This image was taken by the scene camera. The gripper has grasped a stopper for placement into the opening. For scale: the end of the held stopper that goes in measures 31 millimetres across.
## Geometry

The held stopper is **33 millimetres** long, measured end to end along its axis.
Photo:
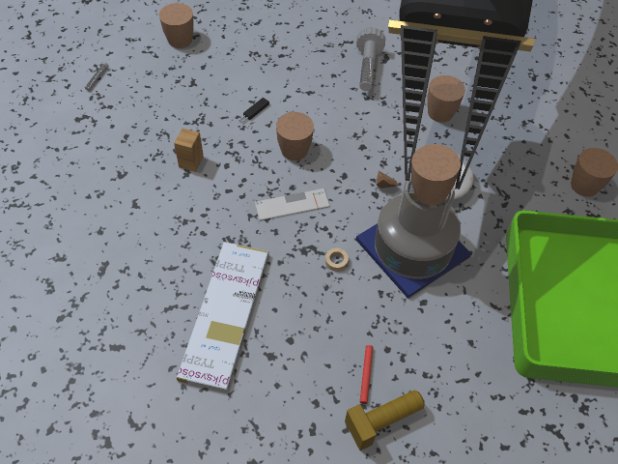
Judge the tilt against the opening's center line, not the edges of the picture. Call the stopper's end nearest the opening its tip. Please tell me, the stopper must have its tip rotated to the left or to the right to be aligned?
To the left.

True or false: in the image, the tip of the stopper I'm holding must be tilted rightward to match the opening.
False

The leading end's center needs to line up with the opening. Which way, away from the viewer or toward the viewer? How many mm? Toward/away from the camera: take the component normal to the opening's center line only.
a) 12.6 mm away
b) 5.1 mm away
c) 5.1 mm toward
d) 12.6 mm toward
b
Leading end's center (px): (430, 191)
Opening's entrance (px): (429, 190)
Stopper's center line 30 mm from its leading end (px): (435, 164)
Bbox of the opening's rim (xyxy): [407, 173, 450, 208]
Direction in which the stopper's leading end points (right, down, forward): [0.04, 0.57, 0.82]
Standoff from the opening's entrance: 5.3 mm
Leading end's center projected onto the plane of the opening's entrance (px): (429, 196)
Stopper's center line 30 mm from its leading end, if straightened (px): (438, 165)
